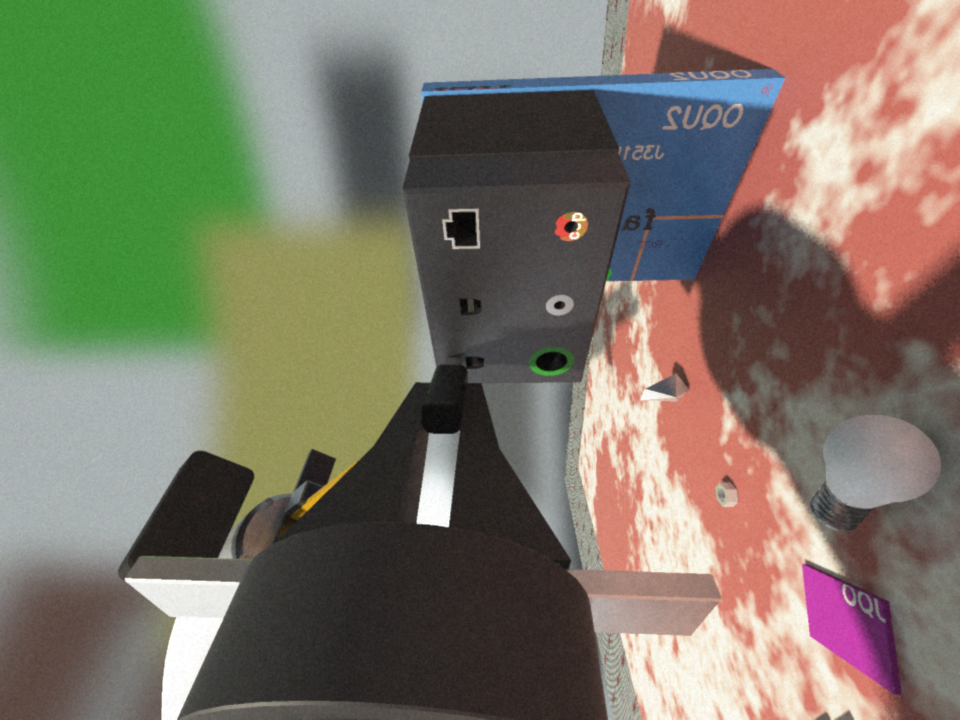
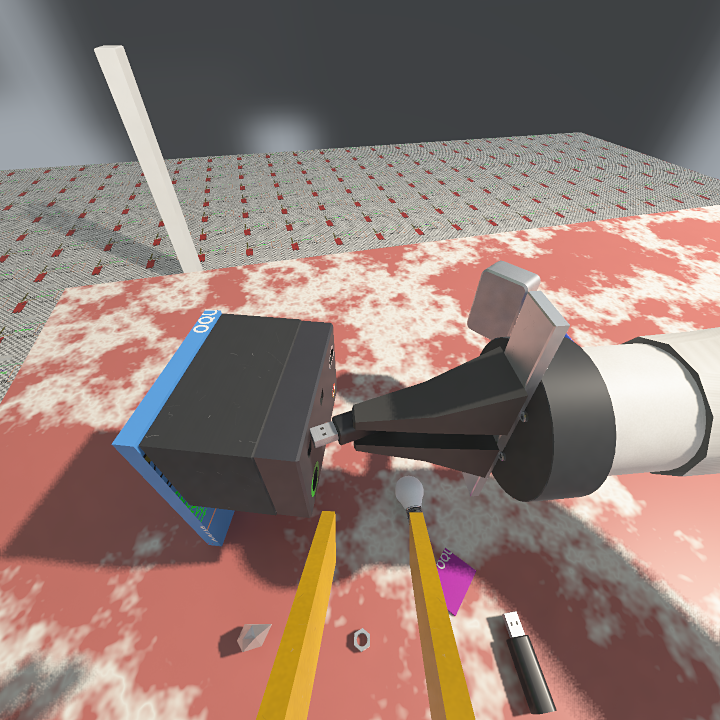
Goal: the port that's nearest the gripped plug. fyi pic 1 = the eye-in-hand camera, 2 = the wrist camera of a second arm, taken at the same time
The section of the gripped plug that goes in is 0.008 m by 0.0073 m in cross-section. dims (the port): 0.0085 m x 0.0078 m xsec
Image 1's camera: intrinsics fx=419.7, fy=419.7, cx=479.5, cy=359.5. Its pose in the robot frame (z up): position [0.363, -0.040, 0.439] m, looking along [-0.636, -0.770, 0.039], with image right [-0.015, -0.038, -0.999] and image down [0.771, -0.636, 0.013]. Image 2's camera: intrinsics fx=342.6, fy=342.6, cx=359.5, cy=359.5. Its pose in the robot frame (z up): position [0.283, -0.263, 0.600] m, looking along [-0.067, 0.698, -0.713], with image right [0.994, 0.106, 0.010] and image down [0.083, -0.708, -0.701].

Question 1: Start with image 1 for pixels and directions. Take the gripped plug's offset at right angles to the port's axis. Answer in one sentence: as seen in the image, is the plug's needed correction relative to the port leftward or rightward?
Its needed correction is rightward.

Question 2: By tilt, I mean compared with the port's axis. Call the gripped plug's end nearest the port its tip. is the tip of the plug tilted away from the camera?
yes

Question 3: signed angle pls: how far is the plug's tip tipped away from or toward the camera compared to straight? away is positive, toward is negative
+28°

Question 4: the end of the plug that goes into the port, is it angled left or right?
right

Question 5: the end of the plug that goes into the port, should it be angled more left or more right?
left

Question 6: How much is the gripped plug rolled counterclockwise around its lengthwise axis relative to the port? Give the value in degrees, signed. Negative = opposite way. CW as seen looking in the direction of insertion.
-1
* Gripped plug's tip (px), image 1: (454, 366)
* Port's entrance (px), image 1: (474, 362)
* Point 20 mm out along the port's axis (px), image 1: (473, 401)
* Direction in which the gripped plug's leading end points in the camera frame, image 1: [0.04, -0.37, 0.93]
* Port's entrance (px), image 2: (309, 449)
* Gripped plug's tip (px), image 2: (312, 439)
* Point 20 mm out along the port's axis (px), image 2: (349, 453)
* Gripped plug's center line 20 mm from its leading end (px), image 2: (351, 426)
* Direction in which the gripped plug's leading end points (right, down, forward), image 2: [-0.92, 0.27, -0.27]
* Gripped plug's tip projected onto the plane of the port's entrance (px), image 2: (308, 439)
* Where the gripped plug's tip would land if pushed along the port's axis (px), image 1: (454, 362)

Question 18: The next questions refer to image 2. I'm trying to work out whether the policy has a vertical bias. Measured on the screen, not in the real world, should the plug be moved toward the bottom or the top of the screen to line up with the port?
Bottom

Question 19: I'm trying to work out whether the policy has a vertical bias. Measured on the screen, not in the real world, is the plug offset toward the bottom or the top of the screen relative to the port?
Top
